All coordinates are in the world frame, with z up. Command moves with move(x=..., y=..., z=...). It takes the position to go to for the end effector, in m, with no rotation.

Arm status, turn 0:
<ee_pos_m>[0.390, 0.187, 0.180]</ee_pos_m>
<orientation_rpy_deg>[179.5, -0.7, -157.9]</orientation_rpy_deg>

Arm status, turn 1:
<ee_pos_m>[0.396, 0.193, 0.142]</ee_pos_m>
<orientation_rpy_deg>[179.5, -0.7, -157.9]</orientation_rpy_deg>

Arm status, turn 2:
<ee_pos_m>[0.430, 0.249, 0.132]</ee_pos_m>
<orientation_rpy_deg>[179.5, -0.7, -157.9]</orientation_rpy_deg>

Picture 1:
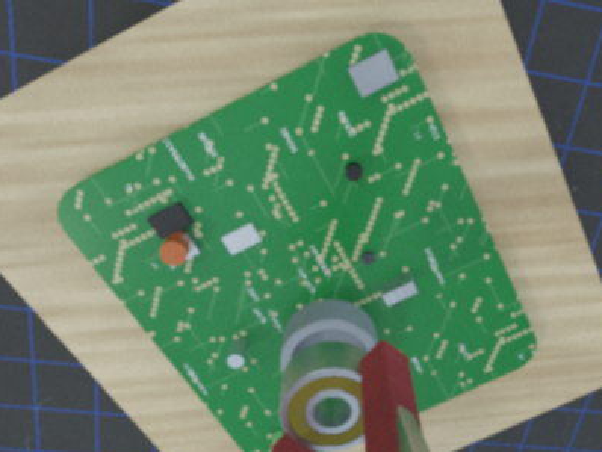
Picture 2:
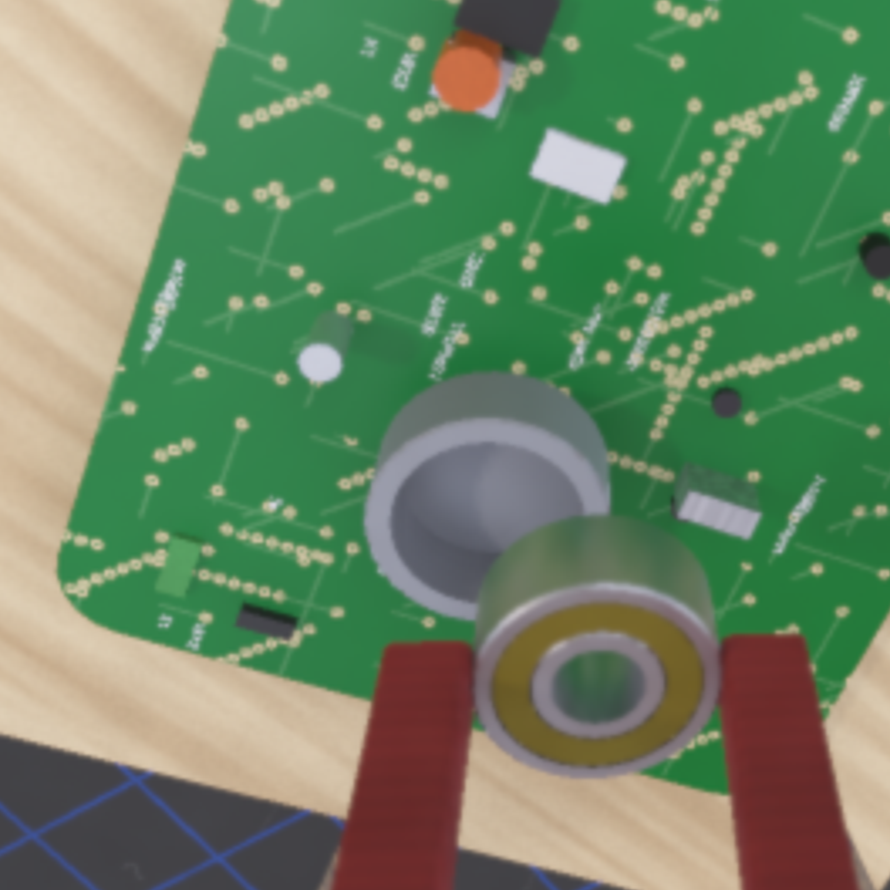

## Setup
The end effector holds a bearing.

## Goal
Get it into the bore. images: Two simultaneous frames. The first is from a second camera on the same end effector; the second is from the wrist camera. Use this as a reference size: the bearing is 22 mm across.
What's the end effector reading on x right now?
0.430 m
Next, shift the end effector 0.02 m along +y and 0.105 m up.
move(x=0.430, y=0.269, z=0.237)
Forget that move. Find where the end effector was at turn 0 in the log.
[0.390, 0.187, 0.180]
